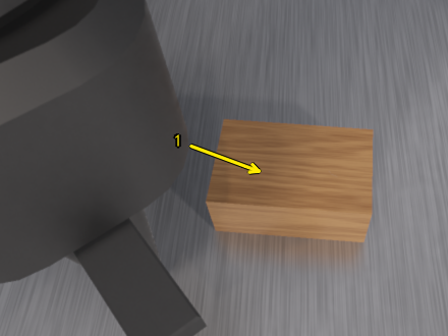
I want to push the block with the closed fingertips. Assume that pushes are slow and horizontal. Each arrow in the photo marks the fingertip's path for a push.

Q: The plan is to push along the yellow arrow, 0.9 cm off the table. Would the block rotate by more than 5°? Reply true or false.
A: false
